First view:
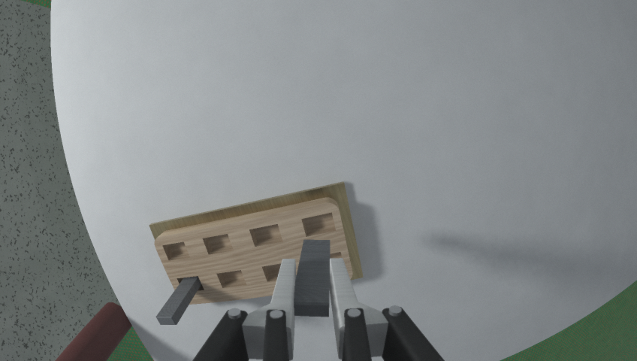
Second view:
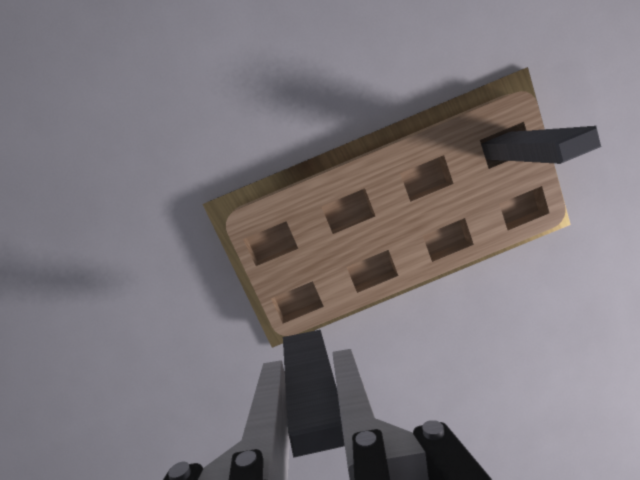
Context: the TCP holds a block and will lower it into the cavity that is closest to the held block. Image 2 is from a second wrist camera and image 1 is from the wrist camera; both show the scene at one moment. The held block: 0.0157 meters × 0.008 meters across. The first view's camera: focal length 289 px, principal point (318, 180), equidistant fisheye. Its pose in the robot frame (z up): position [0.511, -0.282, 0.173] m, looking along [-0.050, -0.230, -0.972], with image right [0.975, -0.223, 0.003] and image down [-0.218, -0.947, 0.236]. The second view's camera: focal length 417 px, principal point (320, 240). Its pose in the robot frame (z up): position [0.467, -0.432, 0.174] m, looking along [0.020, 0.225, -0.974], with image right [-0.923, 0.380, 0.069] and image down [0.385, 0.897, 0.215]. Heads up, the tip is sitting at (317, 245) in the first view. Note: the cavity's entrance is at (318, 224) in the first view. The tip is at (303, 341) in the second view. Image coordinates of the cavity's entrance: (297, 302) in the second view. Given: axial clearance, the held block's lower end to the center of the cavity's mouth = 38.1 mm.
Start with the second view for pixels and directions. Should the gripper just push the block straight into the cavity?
No. Swing the block's rear end 2° left, pivoting on its tip. Turn it 13° counterclockwise, as seen from its rear end. Then guide it straight in.

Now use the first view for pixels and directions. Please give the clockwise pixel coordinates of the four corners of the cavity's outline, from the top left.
(301, 218), (331, 212), (335, 230), (306, 236)

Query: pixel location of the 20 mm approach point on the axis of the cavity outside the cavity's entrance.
(318, 236)

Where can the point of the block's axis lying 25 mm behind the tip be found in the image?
(314, 266)

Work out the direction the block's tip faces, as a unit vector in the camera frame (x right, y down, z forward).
[0.04, -0.25, 0.97]

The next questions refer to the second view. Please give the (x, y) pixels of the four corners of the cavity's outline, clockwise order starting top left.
(270, 298), (312, 281), (323, 306), (282, 323)

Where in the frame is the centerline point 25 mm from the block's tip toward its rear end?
(308, 371)

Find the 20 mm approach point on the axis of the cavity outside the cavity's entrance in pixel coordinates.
(298, 318)

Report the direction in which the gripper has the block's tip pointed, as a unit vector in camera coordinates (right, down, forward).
[-0.11, -0.20, 0.97]

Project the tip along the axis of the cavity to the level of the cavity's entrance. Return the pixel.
(300, 306)

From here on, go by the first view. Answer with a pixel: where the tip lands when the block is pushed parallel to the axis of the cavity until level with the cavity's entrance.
(317, 221)
